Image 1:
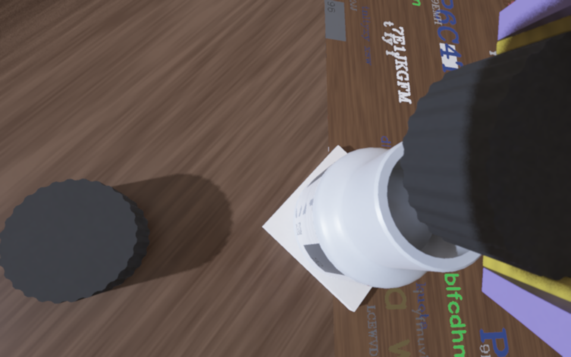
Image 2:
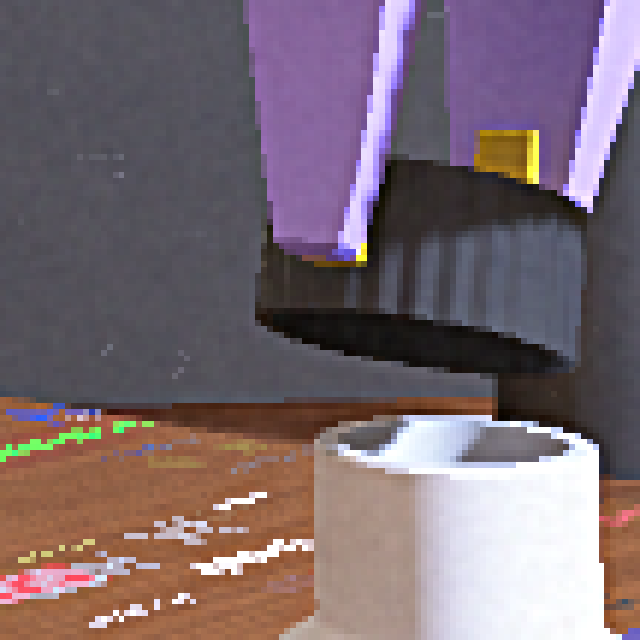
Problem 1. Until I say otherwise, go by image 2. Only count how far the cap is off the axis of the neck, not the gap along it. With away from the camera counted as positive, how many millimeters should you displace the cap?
5.4 mm
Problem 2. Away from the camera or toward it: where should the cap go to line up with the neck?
Away from it
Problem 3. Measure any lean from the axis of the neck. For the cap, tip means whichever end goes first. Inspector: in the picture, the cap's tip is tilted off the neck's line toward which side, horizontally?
Left
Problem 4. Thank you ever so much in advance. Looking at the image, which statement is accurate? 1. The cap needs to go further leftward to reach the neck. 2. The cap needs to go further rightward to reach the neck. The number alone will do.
2
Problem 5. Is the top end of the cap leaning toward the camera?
No
